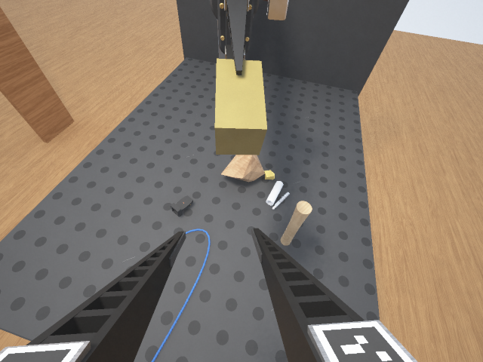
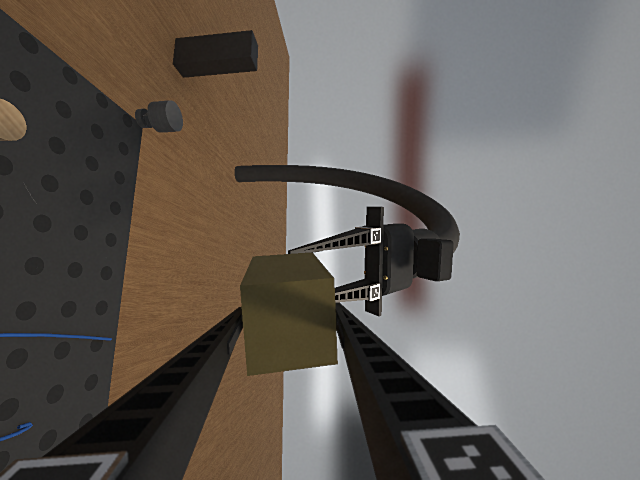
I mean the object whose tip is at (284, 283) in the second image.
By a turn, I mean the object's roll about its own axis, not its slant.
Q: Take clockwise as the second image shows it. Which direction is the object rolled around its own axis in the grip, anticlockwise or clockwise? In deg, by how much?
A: Anticlockwise, 1°

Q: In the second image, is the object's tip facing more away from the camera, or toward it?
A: Away

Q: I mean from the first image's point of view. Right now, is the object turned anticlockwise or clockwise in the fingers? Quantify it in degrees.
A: Clockwise, 1°

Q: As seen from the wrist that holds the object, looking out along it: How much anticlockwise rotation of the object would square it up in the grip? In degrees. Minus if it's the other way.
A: -1

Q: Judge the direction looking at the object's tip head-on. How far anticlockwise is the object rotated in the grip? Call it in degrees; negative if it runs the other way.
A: -1
